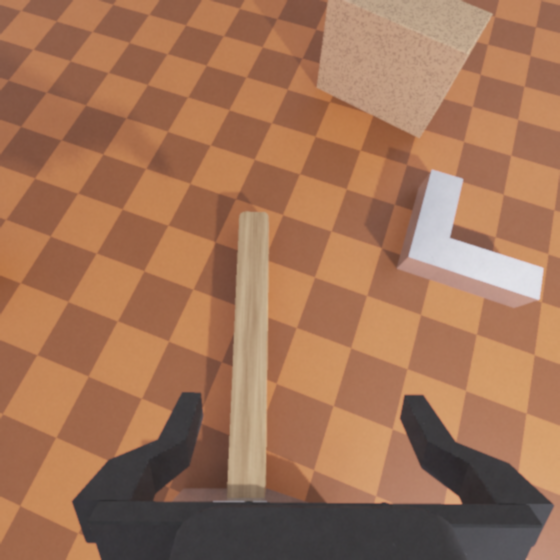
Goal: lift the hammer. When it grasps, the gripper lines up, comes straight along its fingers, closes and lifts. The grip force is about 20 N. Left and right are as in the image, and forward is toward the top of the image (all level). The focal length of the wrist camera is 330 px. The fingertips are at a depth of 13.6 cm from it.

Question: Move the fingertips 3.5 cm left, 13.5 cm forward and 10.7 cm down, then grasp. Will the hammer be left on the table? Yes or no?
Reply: Yes
